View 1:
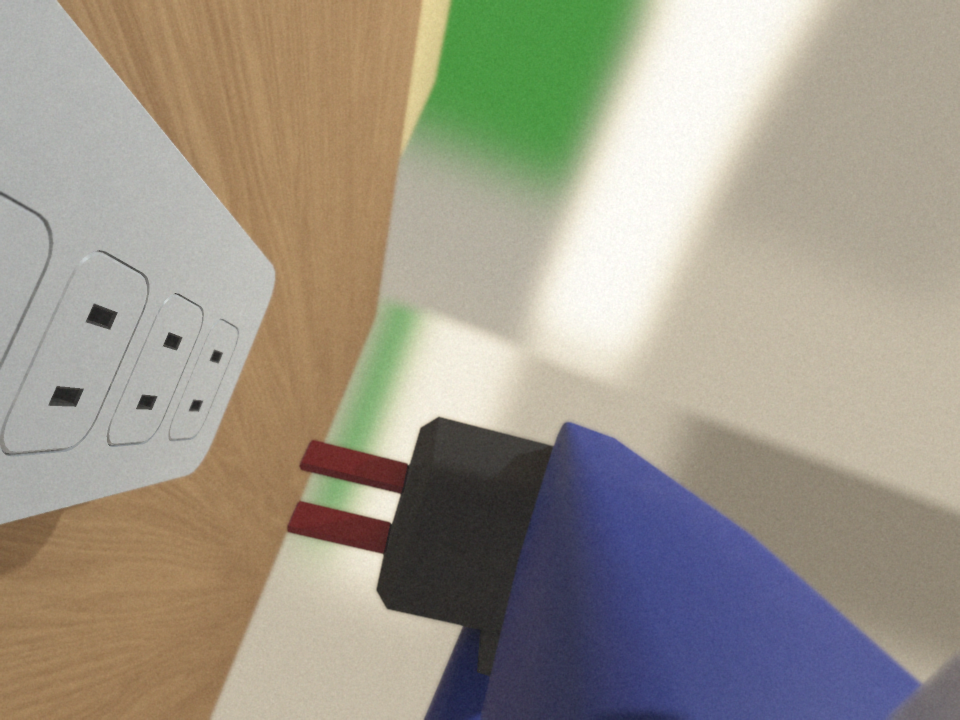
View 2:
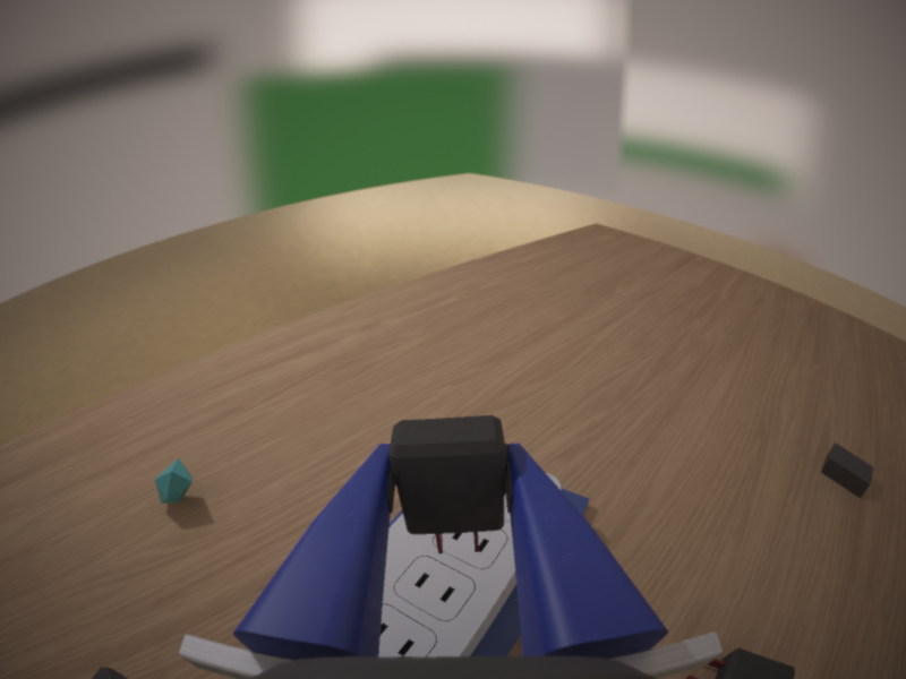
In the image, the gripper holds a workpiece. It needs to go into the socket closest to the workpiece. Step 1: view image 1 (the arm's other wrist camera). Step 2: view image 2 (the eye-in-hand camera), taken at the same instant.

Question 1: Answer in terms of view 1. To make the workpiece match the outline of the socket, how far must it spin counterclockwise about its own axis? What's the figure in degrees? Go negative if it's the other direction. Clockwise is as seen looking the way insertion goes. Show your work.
Across its tip, its midline runs from x=291, y=519 to x=305, y=449
Matched to the socket, that would run from x=285, y=529 to x=310, y=442
So it's rolled about 32° counterclockwise
Answer: -32

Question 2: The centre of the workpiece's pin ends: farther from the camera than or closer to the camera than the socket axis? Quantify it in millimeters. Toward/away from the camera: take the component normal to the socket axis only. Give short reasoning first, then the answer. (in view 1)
View 1: tip at x=297, y=485, socket at x=84, y=356
View 2: tip at x=458, y=546, socket at x=434, y=587
Let g be the gap along the axis, d the offset away from view 1's camera, and s the offset downward in view 1
s ≈ 7.9 mm
In view 1 it looks 34.3 mm out along the axis: 0.9 g + 0.43 d - 0.02 s = 34.3
In view 2 it looks 9.6 mm across the axis (right is positive): 0.69 d + 0.73 s = 9.6
Solving: g = 35.6 mm, d = 5.6 mm
Answer: Farther, 5.6 mm

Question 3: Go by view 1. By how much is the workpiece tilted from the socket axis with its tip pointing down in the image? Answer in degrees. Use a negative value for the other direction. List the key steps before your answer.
Tip at x=297, y=485
30 mm back along its center line: x=478, y=528
If it were straight, that would be at x=473, y=545
The difference has a component of 17.1 px up in the image
At about 6.3 px/mm, that's 17.1 / 6.3 = 2.7 mm
Its back end leans asin(2.7 / 30) = 5° that way, so its tip points down in the image
Answer: 5
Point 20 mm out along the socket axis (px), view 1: x=215, y=401
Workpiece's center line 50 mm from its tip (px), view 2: x=447, y=444
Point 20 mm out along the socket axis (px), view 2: x=432, y=565
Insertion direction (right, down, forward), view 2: [0.00, 0.86, 0.51]
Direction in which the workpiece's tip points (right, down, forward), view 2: [0.07, 0.89, 0.46]
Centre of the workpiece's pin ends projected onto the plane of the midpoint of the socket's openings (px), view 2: x=457, y=588
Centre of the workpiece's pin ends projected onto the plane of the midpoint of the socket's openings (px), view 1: x=76, y=410
